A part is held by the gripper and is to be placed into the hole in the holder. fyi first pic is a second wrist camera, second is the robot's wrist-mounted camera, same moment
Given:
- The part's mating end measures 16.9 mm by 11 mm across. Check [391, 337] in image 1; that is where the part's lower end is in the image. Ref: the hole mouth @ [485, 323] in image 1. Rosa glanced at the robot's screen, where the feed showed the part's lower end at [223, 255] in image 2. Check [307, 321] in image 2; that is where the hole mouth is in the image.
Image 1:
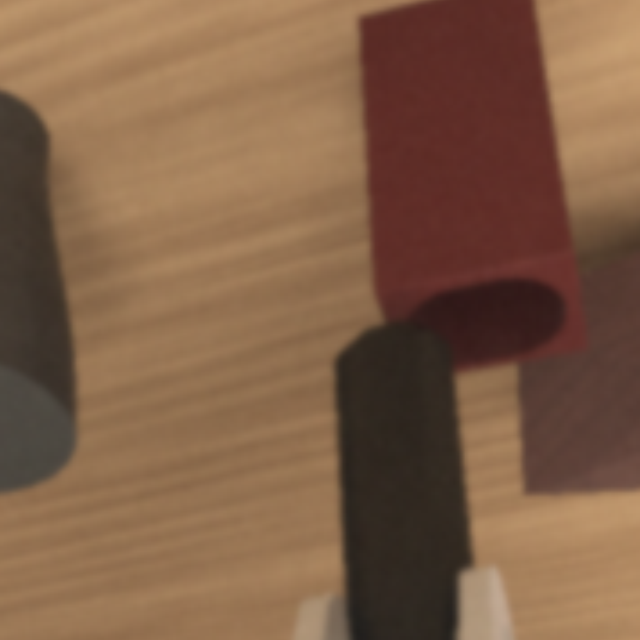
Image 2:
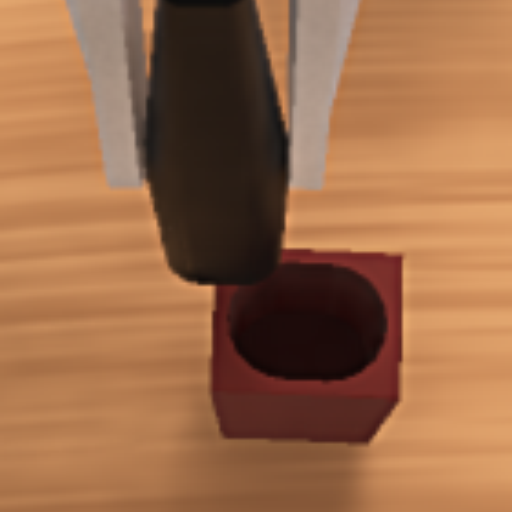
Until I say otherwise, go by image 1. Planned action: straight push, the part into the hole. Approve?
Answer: No. Shift the part 13.6 mm to the right and 6.2 mm away from the viewer. Then guide it straight in.
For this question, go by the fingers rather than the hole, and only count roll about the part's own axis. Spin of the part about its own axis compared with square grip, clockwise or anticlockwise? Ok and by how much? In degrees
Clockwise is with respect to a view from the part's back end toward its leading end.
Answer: 0°
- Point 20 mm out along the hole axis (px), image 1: [497, 437]
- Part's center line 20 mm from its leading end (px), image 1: [400, 456]
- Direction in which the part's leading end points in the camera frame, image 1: [-0.04, -0.88, 0.48]
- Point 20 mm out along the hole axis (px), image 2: [312, 289]
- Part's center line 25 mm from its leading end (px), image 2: [220, 203]
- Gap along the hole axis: 5.7 mm
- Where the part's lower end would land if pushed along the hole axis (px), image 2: [225, 265]
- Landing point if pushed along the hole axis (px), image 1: [389, 305]
